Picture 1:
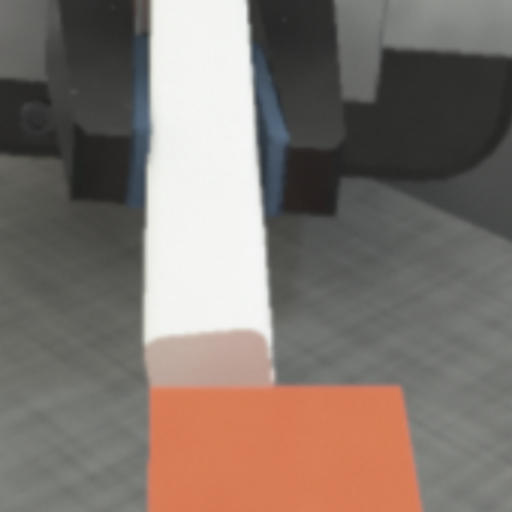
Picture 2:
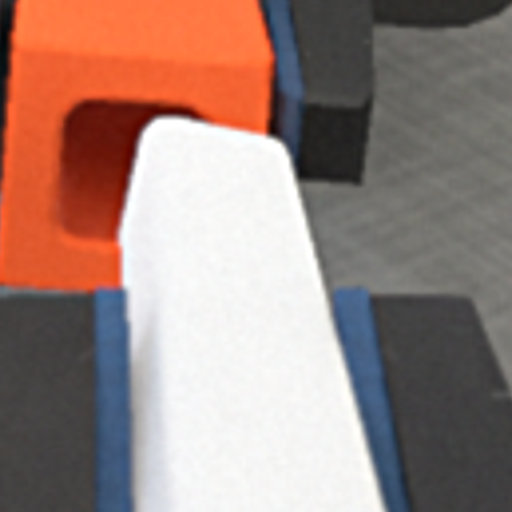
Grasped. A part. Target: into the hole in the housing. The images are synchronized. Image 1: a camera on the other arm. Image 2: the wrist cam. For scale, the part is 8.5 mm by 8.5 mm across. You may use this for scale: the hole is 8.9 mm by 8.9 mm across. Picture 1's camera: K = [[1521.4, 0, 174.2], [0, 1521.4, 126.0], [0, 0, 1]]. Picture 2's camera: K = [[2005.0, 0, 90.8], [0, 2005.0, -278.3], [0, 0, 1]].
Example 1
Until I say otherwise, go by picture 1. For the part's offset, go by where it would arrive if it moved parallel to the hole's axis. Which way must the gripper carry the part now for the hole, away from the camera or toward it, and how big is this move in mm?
Away from the camera, 1.8 mm.
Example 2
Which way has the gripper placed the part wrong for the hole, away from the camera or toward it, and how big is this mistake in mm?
Toward the camera, 1.8 mm.
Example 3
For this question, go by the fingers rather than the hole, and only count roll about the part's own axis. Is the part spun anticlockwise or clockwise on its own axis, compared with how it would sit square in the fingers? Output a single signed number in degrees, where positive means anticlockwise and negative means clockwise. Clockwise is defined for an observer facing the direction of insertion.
-12
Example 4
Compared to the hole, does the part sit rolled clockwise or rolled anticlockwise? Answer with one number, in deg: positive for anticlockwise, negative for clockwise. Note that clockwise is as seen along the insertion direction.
-7
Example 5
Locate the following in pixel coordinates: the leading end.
(210,376)
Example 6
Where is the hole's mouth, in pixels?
(270,468)
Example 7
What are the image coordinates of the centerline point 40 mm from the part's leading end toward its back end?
(201,60)
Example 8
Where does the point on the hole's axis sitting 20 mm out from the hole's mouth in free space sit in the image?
(257,268)
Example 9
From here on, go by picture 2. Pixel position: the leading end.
(204,198)
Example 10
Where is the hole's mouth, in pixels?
(132,175)
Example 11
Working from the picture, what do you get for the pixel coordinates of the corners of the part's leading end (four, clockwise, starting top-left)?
(148,113), (294,143), (261,282), (116,252)
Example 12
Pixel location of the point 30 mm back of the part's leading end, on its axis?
(243,465)
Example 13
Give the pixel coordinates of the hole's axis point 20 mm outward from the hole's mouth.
(140,320)
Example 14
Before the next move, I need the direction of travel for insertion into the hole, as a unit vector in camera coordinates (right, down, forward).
[0.00, -0.14, 0.99]
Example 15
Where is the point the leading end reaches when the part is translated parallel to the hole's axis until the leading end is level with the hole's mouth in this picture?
(198,155)
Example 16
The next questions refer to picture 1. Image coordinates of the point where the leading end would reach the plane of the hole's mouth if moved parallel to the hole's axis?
(212,451)
